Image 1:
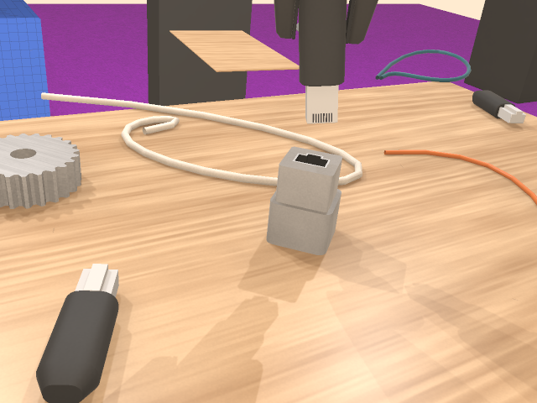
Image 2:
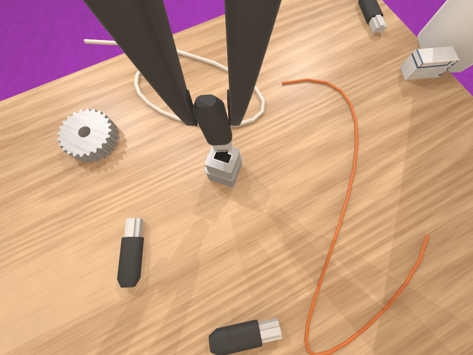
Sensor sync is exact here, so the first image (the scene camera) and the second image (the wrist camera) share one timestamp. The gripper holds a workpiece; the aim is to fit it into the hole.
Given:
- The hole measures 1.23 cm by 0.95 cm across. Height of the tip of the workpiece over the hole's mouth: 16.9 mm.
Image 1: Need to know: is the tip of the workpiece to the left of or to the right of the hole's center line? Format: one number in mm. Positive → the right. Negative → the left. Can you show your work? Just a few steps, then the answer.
Tip at [321, 120], hole at [311, 160]
Gap along the axis ≈ 16.9 mm
Pushed straight in, it lands at [315, 160]
Its miss has a component of 4.0 px to the right
Scale that way ≈ 2.5 px/mm
Offset = 4.0 / 2.5 = 1.6 mm
Final answer: +1.6
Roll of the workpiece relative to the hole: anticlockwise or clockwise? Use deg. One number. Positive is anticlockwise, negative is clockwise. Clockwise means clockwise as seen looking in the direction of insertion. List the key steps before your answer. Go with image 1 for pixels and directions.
Across its tip, its midline runs from [306, 121] to [336, 120]
Matched to the hole, that would run from [306, 119] to [336, 121]
So it's rolled about 20° anticlockwise
Final answer: +20
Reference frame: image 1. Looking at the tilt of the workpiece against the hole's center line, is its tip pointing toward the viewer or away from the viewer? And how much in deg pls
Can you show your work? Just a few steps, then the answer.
If it were straight, the workpiece would be seen about 70° from end-on
It's seen about 72° from end-on
Its top leans 72 - 70 = 2° away from the viewer, so its tip points toward the viewer
Final answer: Toward, 2 degrees
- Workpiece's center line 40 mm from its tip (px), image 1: [322, 12]
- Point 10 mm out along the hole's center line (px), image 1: [314, 137]
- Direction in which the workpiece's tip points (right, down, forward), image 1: [0.03, 0.89, 0.45]
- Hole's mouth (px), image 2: [222, 156]
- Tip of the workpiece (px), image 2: [223, 147]
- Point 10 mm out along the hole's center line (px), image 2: [221, 151]
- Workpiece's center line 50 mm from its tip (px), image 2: [206, 103]
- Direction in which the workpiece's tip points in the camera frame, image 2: [0.12, 0.32, 0.94]
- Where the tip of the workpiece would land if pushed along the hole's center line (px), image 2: [224, 156]
